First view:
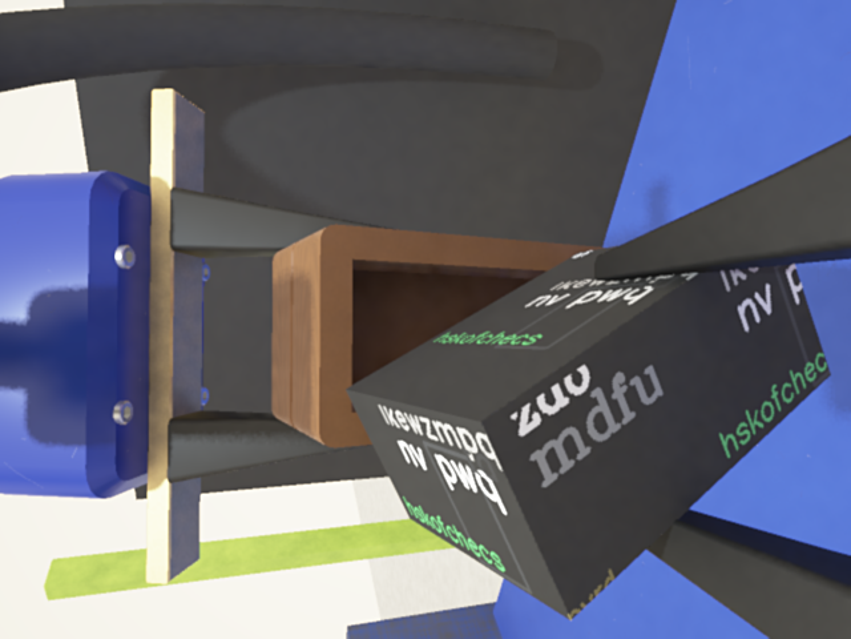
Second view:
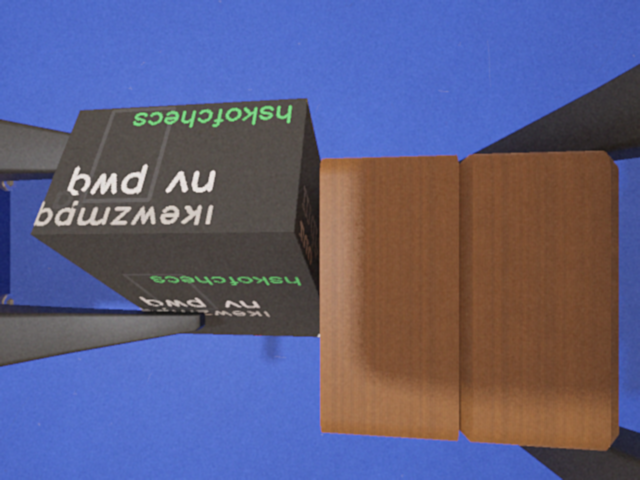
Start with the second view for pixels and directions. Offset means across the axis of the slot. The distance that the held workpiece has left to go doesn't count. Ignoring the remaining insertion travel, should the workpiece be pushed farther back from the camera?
Yes.
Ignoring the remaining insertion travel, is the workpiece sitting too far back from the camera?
No.
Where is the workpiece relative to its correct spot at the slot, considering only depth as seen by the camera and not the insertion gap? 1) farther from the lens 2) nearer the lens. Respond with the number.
2
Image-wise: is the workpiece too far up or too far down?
Too far up
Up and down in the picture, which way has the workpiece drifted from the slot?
Up
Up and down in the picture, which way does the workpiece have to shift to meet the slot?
Down
